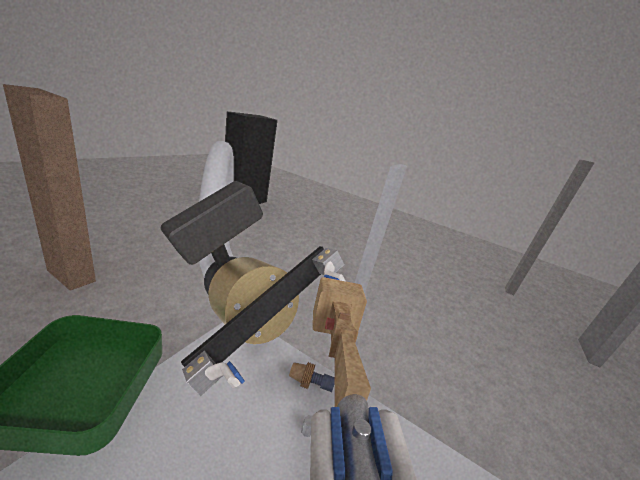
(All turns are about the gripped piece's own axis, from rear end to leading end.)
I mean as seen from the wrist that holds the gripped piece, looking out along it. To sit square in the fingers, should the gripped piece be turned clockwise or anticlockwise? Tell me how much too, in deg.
12 degrees anticlockwise

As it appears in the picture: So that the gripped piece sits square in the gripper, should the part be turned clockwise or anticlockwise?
Anticlockwise
